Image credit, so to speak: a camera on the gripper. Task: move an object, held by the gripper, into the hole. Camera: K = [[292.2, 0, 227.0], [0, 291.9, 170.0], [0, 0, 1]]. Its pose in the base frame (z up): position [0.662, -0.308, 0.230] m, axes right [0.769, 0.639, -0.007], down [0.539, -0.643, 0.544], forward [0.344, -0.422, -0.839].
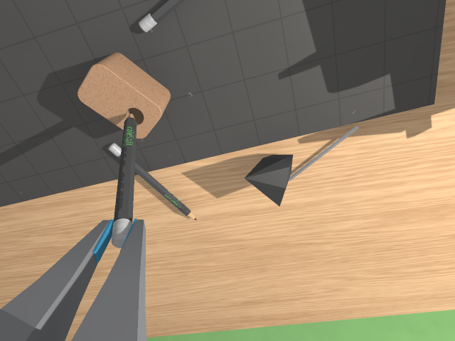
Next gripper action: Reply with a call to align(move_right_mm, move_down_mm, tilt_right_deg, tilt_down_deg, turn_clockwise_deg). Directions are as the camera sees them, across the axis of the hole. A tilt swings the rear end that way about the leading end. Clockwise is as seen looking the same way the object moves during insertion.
align(1.4, 3.2, -13, -7, 0)

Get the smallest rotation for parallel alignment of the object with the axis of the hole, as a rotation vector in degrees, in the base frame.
[3, -14, 0]

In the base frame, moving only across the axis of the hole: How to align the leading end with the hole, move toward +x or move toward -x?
+x

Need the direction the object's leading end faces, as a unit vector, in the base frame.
[-0.24, -0.05, -0.97]
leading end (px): (131, 112)
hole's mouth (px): (134, 116)
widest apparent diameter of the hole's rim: 20 px
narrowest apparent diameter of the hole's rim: 16 px
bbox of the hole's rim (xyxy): [125, 107, 143, 125]
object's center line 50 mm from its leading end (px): (128, 155)
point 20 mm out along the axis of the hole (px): (126, 128)
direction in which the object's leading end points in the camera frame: [-0.21, -0.63, 0.75]
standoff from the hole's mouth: 1.3 mm
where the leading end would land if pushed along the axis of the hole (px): (131, 112)
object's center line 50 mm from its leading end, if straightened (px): (105, 147)
